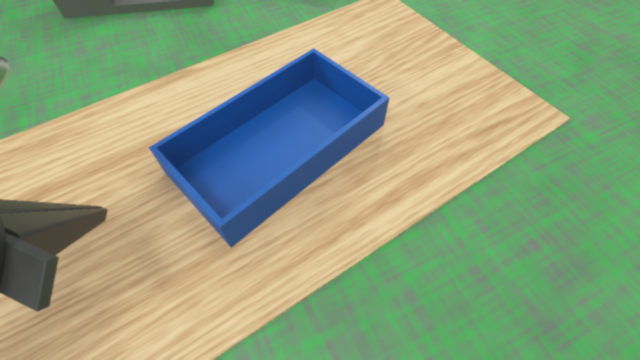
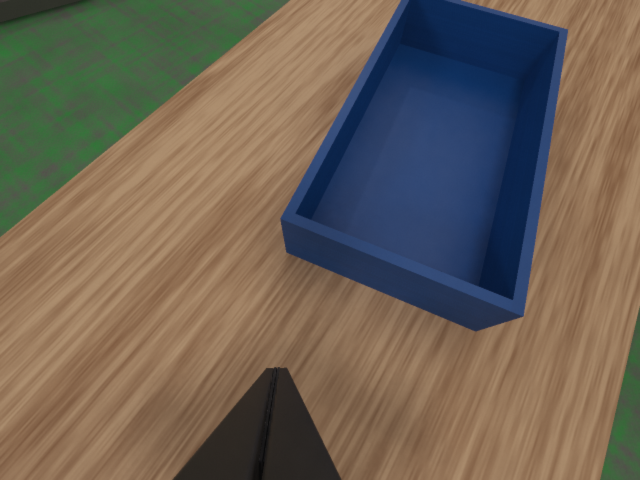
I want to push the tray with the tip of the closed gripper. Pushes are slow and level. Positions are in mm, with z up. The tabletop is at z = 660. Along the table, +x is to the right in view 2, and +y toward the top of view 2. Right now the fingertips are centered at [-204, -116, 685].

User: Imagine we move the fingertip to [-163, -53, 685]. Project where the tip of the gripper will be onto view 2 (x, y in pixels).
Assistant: [391, 203]

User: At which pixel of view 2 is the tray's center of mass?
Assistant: [433, 140]

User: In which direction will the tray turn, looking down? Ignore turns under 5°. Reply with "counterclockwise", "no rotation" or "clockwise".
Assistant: no rotation
